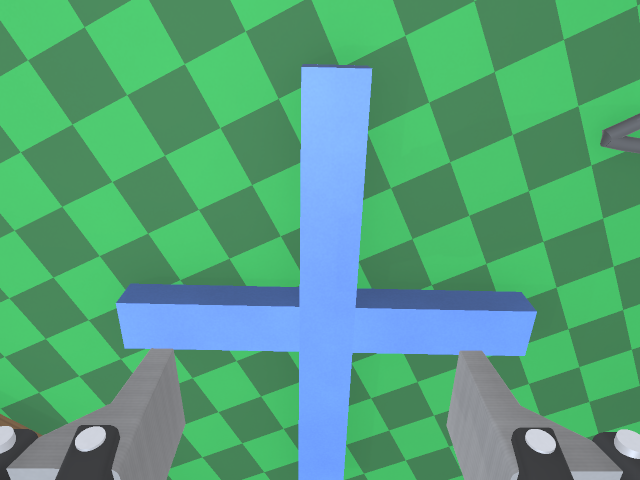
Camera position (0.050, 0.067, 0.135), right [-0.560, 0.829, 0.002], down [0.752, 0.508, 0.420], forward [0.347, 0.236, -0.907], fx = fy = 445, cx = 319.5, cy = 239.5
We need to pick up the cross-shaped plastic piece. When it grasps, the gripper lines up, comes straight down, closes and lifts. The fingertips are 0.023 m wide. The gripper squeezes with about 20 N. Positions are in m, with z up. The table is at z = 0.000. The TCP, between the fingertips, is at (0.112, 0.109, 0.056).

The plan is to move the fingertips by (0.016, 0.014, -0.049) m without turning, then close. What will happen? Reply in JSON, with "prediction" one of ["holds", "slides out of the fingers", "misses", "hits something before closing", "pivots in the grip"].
{"prediction": "hits something before closing"}

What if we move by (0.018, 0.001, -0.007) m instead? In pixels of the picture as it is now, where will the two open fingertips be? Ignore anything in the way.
(161, 413) and (403, 414)

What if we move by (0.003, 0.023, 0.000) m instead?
(259, 437) and (514, 439)

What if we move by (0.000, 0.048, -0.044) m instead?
(340, 355) and (522, 356)

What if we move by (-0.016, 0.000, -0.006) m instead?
(217, 327) and (491, 328)

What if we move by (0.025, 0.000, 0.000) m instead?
(134, 452) and (385, 454)

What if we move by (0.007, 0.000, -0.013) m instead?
(182, 368) and (422, 370)

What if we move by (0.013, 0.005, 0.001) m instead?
(173, 433) and (434, 434)

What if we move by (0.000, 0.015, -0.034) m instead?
(254, 329) and (459, 331)
